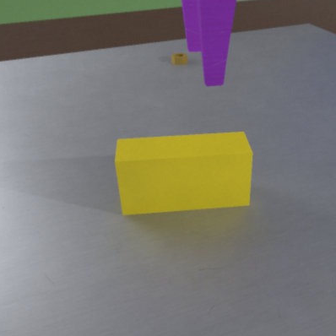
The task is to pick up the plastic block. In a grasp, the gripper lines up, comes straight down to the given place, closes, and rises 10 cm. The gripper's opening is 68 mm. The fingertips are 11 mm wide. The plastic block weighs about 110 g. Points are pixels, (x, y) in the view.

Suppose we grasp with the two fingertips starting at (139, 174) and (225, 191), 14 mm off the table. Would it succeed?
No
